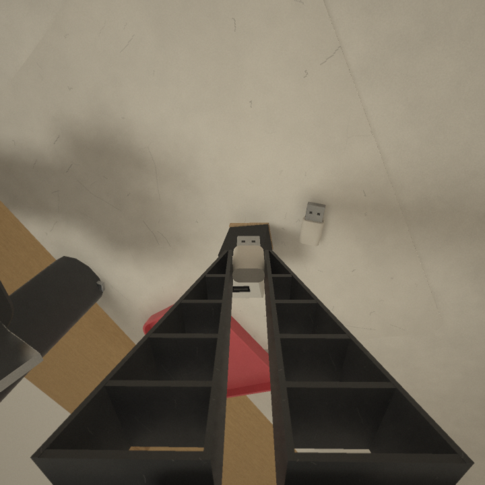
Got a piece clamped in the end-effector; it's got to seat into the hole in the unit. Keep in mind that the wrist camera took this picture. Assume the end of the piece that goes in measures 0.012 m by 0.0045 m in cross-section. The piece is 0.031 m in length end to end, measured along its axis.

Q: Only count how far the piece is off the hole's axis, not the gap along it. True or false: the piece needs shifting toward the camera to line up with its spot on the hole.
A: False
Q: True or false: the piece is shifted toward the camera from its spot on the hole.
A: True
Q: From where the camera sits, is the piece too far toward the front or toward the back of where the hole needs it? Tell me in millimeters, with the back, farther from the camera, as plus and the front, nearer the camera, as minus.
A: -44 mm
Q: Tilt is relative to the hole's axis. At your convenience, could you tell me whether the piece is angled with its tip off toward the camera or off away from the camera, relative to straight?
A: Away
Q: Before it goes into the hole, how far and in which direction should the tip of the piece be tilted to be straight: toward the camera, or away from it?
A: 4° toward the camera
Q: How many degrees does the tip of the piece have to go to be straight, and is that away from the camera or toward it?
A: 4°, toward the camera
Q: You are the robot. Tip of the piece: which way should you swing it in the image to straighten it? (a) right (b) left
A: a
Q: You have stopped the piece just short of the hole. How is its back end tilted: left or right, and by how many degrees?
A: Right, 9°
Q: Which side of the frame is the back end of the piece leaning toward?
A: Right
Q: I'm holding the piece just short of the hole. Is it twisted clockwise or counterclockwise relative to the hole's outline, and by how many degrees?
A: Clockwise, 10 degrees.
